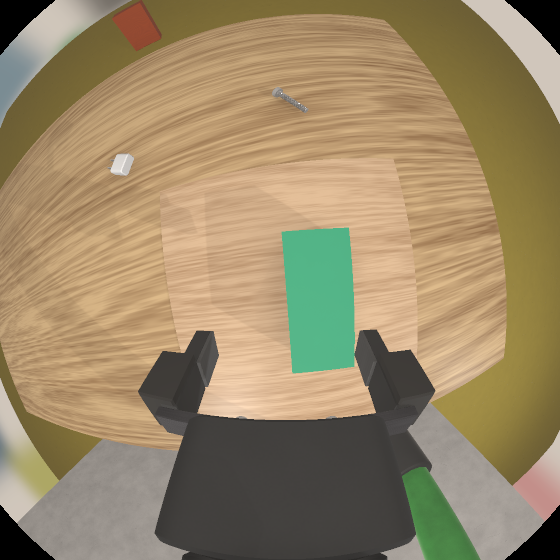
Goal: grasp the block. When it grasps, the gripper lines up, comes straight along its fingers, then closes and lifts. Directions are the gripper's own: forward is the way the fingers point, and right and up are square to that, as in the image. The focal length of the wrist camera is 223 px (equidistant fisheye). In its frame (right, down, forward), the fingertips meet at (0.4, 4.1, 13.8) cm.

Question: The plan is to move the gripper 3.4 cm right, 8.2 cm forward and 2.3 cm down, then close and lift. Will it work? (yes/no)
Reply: yes
